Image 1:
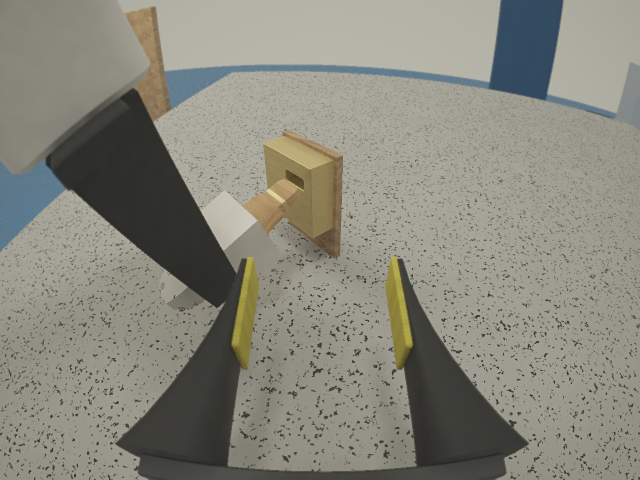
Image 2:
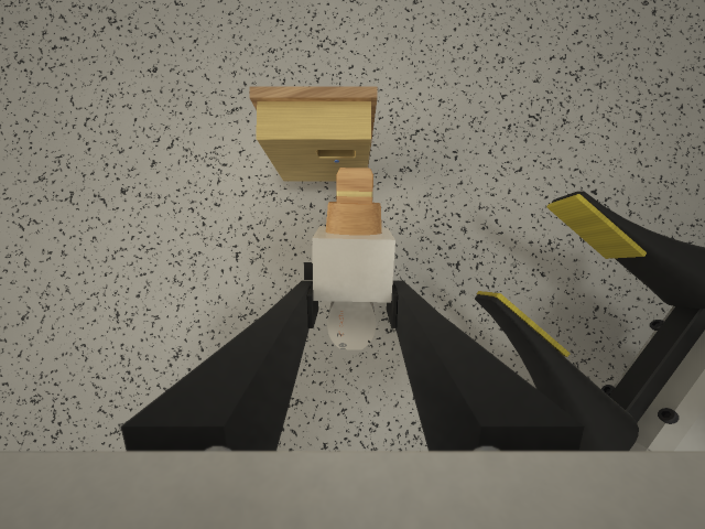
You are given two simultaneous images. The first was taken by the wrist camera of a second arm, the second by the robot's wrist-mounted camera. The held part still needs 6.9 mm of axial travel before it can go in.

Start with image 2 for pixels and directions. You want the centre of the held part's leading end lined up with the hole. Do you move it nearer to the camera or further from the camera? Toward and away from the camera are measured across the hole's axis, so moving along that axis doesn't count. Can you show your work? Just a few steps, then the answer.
Image 2: tip at (355, 168), hole at (335, 154)
Image 1: tip at (292, 186), hole at (294, 180)
Let g be the gap along the axis, d the offset away from image 2's camera, and s the offset to the right in image 2
s ≈ 7.9 mm
In image 2 it looks 5.0 mm out along the axis: 0.9 g + 0.43 d - 0.01 s = 5.0
In image 1 it looks 2.6 mm across the axis (down is positive): 0.81 d + 0.59 s = 2.6
Solving: g = 6.9 mm, d = -2.5 mm
Final answer: Further
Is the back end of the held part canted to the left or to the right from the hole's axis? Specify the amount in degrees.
1° left
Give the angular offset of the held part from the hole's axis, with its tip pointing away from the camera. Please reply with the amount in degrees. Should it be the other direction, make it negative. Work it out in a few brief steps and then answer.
If it were straight, the held part would be seen about 67° from end-on
It's seen about 89° from end-on
Its back end leans 89 - 67 = 22° further from the camera, so its tip points nearer to the camera
Final answer: -22
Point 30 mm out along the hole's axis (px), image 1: (244, 201)
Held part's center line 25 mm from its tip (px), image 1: (254, 219)
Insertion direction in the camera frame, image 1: [0.76, -0.41, 0.50]
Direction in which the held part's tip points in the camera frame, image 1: [0.72, -0.66, 0.21]
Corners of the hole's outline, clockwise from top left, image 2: (316, 150), (354, 150), (354, 157), (318, 157)
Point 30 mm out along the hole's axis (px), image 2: (335, 225)
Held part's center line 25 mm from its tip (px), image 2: (353, 229)
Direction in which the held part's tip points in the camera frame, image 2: [0.02, -0.95, -0.30]
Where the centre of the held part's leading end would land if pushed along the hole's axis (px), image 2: (355, 151)
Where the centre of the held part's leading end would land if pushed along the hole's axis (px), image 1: (303, 181)
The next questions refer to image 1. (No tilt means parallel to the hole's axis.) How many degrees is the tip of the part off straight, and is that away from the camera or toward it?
14°, toward the camera
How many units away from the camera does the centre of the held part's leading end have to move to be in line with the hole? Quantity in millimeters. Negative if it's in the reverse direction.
7.9
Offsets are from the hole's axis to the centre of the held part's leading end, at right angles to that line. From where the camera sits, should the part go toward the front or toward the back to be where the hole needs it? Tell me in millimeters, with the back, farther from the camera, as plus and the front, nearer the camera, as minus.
+7.9 mm
